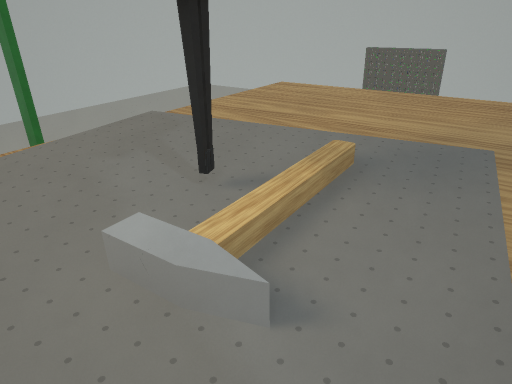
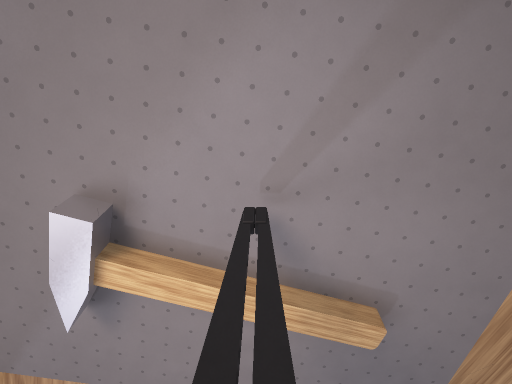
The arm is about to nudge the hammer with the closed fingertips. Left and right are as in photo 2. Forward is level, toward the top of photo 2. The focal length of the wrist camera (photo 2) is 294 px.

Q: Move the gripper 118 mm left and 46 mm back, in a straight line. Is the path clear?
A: No.

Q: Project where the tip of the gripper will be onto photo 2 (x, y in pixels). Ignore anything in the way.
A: (70, 274)

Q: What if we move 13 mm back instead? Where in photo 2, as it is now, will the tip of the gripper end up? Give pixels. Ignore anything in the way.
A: (255, 232)

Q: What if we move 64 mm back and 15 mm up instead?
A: (254, 318)

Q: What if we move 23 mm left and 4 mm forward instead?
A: (214, 205)

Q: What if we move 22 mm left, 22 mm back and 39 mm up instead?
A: (205, 292)
